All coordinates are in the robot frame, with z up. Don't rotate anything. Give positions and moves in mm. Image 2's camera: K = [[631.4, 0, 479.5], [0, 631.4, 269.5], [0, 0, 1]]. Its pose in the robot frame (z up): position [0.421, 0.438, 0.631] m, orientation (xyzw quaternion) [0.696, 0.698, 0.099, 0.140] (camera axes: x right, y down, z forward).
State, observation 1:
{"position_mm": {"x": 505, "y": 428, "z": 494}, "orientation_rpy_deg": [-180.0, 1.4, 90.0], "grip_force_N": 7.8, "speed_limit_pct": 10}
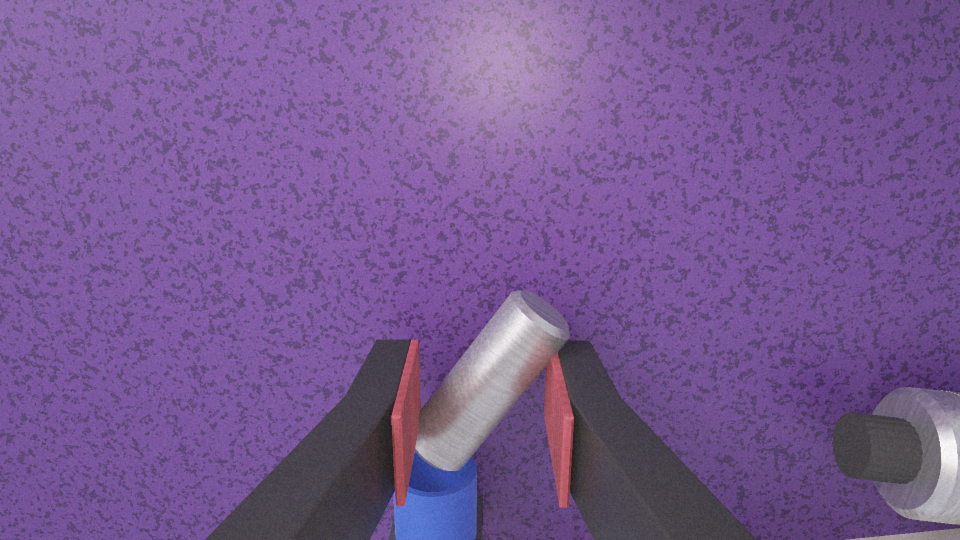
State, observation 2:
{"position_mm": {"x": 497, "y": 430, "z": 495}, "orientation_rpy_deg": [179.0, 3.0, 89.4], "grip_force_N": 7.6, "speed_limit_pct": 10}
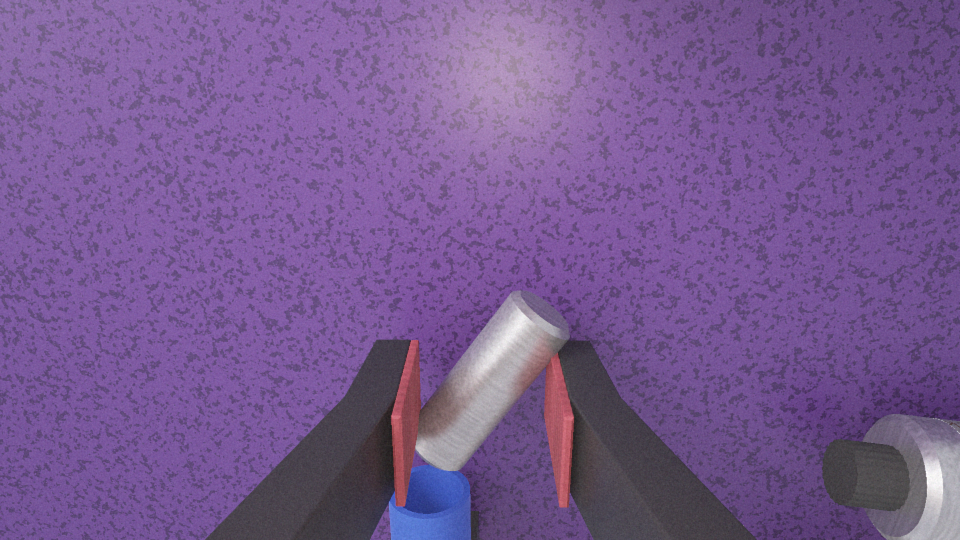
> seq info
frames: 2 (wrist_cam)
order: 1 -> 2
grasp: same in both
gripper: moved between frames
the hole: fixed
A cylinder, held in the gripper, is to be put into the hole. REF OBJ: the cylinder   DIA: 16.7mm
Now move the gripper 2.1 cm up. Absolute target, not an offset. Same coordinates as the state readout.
{"x": 497, "y": 430, "z": 516}
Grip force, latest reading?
7.6 N
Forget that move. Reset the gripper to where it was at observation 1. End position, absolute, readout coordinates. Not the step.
{"x": 505, "y": 428, "z": 494}
